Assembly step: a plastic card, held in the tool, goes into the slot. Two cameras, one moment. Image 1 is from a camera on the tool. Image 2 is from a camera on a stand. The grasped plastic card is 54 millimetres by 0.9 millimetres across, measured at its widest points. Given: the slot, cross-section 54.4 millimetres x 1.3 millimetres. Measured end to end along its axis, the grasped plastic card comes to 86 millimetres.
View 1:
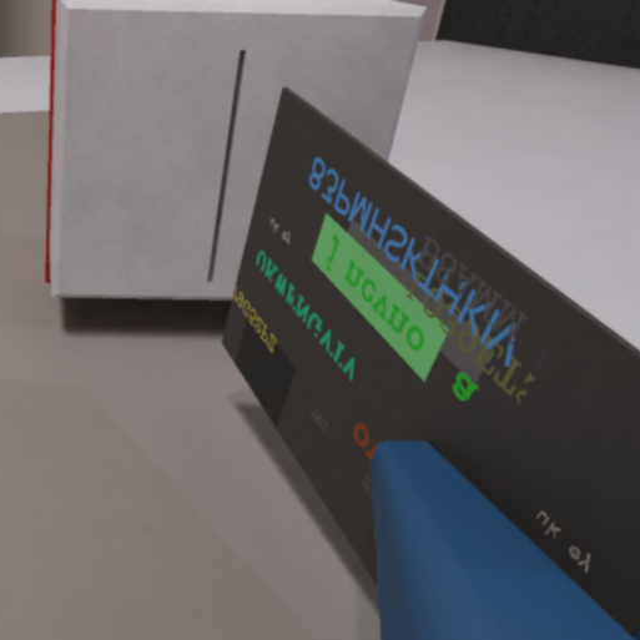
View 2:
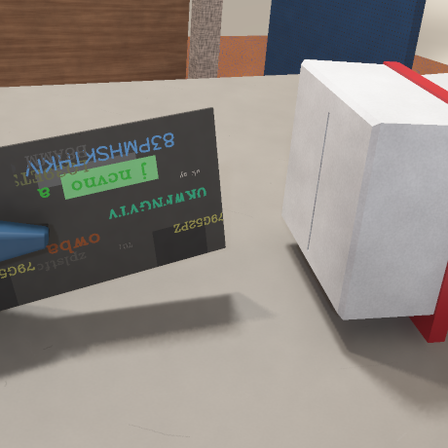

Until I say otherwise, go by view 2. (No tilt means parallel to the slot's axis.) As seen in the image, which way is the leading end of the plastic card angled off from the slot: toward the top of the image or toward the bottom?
top
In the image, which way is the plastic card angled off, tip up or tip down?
Tip up
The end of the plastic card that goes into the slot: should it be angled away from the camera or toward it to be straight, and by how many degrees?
Toward the camera, 7°
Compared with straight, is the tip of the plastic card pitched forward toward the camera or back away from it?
The tip is pitched back away from the camera.
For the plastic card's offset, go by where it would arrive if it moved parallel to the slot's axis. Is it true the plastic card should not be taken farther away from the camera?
Yes
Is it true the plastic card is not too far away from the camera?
No
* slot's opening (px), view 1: (225, 175)
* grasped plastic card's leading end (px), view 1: (250, 229)
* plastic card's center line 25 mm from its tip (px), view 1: (314, 305)
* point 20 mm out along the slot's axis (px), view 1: (246, 203)
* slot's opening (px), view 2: (317, 185)
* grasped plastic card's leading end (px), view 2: (219, 181)
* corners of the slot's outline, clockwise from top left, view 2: (327, 114), (329, 115), (308, 249), (307, 247)
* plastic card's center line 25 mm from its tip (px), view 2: (149, 197)
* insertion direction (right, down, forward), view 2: [0.96, -0.01, 0.29]
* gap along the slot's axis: 35 mm
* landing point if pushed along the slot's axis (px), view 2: (315, 182)
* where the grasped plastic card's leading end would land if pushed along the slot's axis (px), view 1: (211, 176)
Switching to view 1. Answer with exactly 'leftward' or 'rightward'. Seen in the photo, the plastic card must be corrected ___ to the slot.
rightward
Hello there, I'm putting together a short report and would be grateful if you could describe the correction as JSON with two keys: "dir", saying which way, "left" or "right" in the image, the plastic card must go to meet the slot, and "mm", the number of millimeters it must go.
{"dir": "right", "mm": 3}
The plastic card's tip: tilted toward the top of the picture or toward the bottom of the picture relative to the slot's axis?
up
